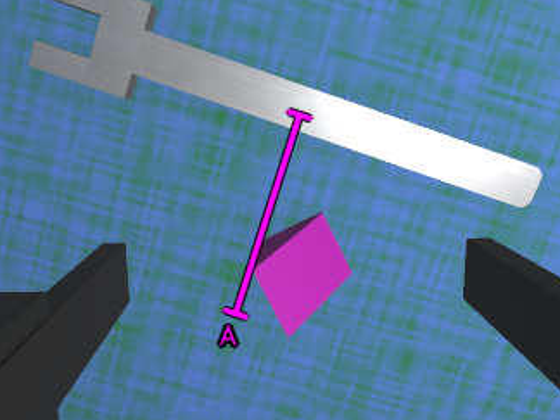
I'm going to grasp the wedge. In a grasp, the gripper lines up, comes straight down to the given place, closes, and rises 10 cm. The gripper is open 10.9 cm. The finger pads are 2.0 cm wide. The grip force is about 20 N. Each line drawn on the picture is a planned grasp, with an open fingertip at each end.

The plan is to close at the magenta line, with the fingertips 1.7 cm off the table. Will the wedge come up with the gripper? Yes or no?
No
